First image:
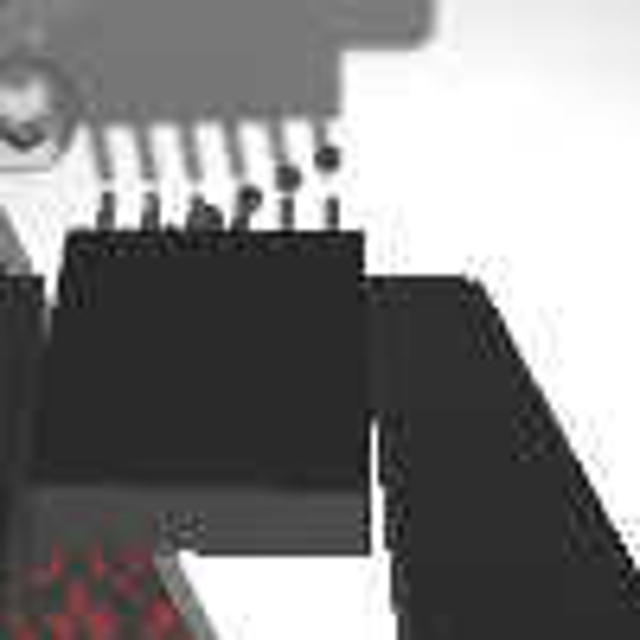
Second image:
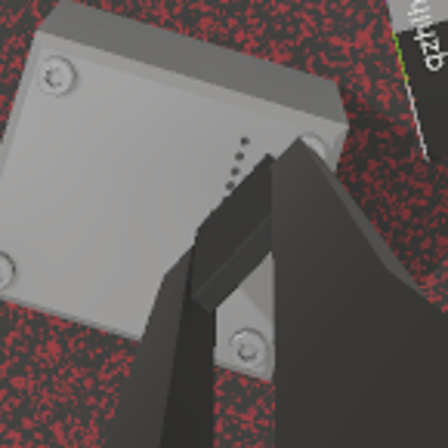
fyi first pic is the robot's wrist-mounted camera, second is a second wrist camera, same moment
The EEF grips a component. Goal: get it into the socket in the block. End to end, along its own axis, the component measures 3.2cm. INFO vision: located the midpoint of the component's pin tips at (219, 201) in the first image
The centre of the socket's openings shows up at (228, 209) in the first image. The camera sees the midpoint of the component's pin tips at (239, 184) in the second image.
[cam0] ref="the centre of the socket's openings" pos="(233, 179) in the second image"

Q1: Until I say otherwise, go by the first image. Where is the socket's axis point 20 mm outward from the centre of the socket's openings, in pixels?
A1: (232, 387)
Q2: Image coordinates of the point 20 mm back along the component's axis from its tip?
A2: (206, 388)
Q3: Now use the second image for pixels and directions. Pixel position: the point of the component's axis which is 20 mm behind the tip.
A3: (241, 230)
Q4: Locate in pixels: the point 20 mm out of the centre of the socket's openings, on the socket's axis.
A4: (232, 230)
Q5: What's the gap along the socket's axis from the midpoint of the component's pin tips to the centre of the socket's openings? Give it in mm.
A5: 1 mm
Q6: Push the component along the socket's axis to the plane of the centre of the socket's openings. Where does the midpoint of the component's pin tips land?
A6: (239, 181)
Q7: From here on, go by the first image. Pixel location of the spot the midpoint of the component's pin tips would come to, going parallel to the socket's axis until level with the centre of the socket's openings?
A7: (219, 191)
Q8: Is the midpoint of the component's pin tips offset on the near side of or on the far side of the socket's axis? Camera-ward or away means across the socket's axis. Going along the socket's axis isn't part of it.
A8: Near side
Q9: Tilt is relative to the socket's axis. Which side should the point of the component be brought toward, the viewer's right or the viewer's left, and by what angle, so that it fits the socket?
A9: The viewer's left, 2.2°
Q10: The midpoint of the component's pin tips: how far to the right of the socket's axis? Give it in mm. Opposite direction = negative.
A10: -1
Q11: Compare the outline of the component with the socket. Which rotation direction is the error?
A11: Clockwise
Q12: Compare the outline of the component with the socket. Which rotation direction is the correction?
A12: Counterclockwise
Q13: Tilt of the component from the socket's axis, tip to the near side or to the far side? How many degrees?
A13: 1.0 degrees to the near side
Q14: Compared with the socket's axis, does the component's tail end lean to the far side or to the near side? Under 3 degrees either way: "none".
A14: none
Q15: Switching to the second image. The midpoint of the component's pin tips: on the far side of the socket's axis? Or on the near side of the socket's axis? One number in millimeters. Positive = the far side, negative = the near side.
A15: 0
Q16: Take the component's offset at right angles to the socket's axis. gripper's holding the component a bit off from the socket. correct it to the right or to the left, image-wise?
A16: to the left
